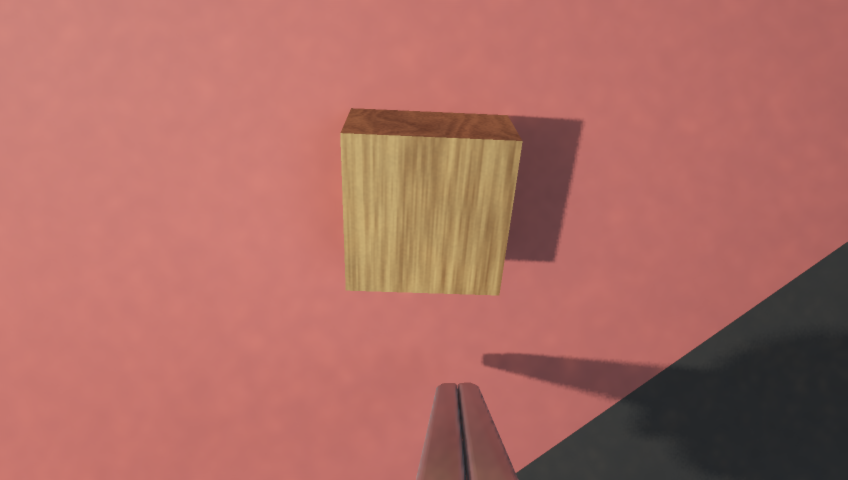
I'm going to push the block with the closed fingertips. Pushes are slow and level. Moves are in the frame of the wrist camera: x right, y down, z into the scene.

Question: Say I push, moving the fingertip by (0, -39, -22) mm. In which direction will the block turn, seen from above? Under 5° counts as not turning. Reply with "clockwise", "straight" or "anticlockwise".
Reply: anticlockwise
